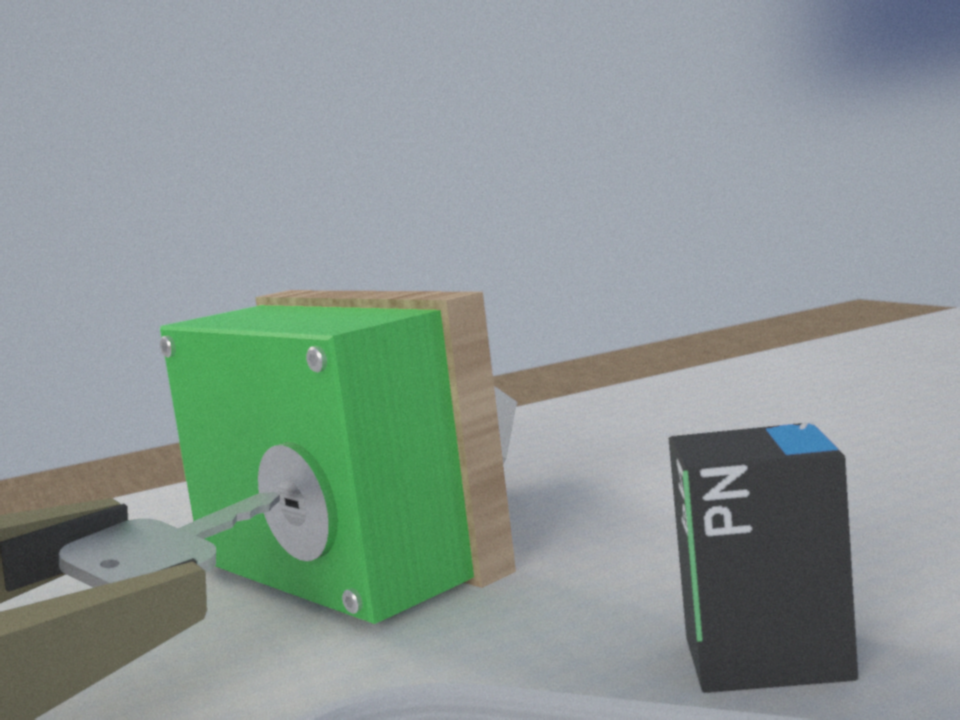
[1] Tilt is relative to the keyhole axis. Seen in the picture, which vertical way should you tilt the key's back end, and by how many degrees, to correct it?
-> Up, 3°
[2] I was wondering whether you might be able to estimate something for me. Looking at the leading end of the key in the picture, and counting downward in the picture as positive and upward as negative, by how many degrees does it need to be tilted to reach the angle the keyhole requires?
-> +3°
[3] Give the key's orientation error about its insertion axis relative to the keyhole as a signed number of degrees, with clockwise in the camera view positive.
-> 14°
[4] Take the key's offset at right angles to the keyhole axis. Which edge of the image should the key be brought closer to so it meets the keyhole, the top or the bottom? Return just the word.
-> bottom
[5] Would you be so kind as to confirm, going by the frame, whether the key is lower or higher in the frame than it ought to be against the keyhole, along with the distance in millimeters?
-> Higher, 2.8 mm
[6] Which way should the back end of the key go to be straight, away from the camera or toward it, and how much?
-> Away from the camera, 14 degrees.
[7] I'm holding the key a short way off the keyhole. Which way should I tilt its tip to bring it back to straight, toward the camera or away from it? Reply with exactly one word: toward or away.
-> toward
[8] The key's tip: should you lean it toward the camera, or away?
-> toward
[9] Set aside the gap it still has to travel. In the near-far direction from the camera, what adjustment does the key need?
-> Move it nearer the camera.
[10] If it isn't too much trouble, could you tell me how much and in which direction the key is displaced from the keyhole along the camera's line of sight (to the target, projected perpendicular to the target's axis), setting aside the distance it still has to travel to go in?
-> 2.5 mm away from the camera
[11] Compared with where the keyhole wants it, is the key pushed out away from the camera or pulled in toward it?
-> Pushed out
